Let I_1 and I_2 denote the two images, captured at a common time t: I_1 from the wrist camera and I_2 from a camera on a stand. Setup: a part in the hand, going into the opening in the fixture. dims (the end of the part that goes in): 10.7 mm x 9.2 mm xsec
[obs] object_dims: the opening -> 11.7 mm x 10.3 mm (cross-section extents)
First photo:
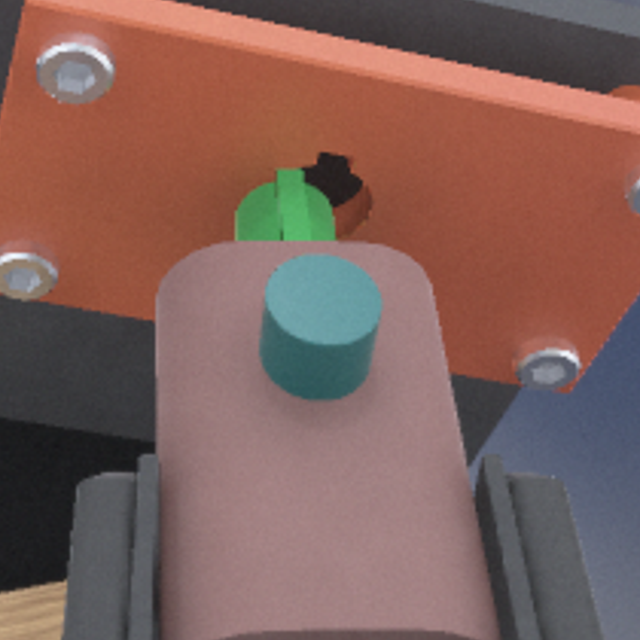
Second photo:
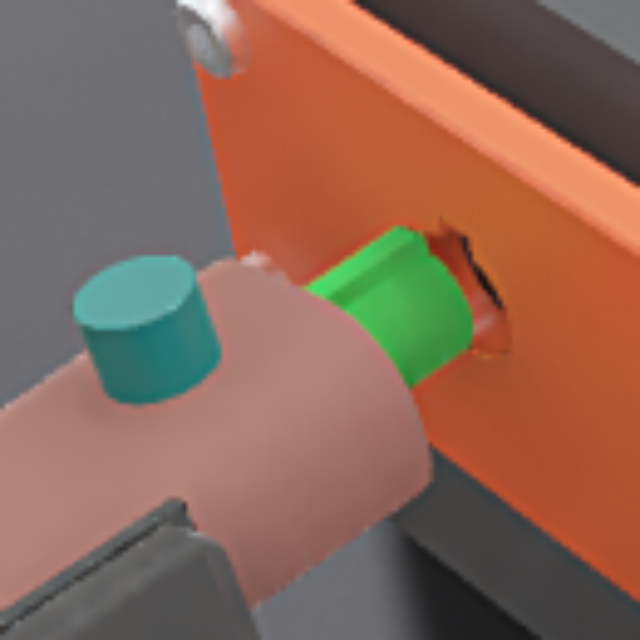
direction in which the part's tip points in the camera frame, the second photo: [0.71, -0.54, 0.46]
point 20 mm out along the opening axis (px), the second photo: (246, 441)
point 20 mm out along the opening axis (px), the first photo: (333, 382)
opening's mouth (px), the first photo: (317, 205)
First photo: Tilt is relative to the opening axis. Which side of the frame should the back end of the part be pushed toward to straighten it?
Left
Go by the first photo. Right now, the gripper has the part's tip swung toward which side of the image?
Left
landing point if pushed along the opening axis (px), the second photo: (438, 292)
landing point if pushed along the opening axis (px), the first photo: (283, 210)
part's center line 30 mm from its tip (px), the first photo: (314, 505)
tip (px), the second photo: (433, 295)
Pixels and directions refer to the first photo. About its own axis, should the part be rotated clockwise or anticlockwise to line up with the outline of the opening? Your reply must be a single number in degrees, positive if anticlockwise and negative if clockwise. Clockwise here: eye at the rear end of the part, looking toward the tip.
-12
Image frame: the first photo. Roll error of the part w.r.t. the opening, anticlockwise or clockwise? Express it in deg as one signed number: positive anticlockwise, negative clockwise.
12
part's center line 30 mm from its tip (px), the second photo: (112, 518)
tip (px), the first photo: (283, 213)
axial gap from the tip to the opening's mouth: 0.5 mm
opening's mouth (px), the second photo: (462, 297)
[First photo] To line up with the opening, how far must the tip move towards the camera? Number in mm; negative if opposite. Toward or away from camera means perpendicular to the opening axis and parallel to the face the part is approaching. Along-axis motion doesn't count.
0.3
